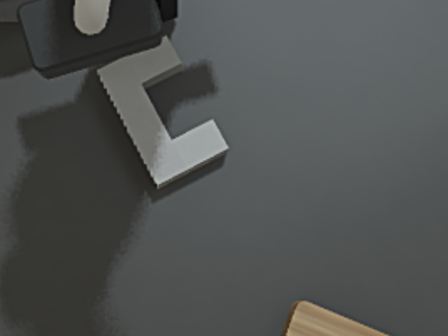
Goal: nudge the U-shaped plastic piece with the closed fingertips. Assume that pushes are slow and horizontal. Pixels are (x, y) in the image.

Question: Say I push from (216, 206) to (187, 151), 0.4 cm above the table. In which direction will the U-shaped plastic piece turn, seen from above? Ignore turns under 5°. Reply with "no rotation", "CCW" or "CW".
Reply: no rotation
